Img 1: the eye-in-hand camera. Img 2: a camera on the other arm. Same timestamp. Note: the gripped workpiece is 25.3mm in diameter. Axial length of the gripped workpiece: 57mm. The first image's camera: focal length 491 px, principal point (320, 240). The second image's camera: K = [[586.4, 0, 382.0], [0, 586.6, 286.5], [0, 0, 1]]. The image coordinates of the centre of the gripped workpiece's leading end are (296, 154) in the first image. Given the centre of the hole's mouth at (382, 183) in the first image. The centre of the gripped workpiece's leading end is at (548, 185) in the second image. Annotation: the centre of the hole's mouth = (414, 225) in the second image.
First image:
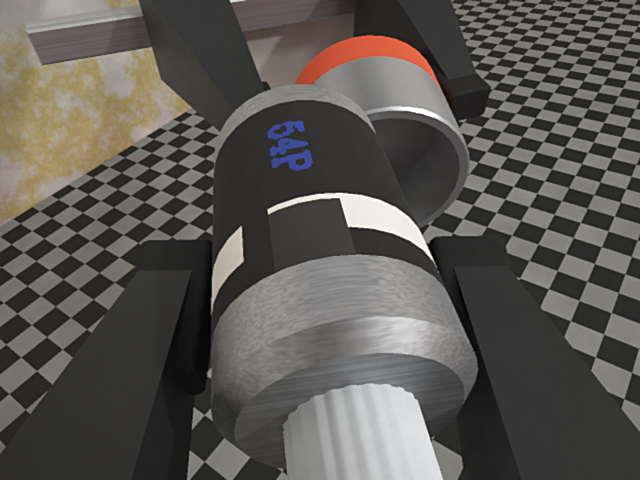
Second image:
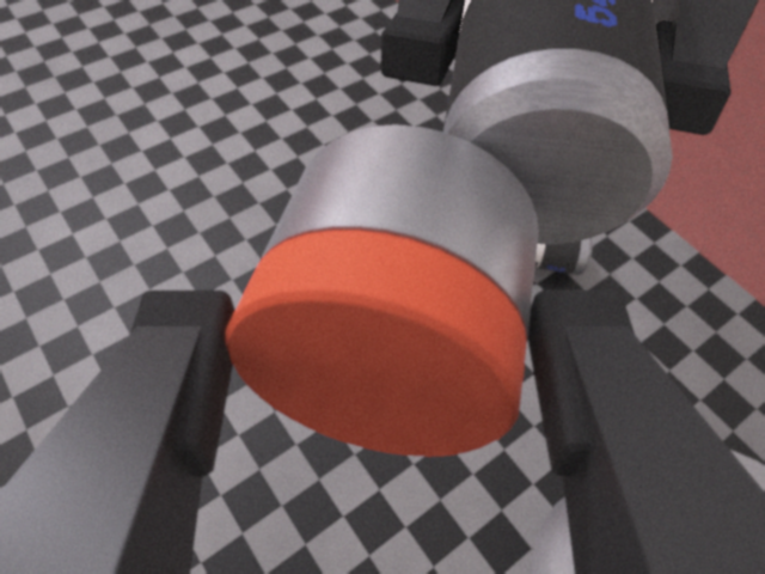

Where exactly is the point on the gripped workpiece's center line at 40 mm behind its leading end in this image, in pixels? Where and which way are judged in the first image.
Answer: (342, 376)
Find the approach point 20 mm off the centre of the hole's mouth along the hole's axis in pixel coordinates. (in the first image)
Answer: (406, 274)
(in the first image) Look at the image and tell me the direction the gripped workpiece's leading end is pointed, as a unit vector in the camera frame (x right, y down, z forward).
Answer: [-0.15, -0.67, 0.72]
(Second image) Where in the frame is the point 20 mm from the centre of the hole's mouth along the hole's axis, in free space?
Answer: (441, 130)
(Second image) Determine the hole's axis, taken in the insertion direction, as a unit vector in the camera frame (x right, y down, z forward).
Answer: [-0.24, 0.76, -0.60]
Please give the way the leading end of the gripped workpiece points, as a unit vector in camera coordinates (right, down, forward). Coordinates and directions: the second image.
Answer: [-0.17, 0.83, -0.54]
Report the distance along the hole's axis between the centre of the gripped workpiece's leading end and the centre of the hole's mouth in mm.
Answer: 1.3 mm
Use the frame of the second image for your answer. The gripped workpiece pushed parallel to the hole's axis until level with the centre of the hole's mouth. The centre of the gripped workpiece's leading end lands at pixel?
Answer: (547, 193)
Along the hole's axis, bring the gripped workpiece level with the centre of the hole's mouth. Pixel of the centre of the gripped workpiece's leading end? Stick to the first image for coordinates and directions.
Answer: (295, 149)
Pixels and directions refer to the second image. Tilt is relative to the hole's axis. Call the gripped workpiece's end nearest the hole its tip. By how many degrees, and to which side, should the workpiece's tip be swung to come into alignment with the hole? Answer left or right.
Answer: 4 degrees, left
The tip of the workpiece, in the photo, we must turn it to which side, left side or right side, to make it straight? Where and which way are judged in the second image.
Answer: left
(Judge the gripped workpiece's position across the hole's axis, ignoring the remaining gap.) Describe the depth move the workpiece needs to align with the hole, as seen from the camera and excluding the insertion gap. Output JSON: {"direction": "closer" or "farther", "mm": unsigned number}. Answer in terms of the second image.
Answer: {"direction": "farther", "mm": 8.9}
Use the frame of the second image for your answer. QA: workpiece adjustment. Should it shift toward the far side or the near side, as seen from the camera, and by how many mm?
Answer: Far side, 8.9 mm
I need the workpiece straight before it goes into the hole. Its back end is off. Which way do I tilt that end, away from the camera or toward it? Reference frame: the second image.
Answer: Away from the camera.
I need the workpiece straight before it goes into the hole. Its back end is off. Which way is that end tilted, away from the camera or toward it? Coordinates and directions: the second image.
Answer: Toward the camera.
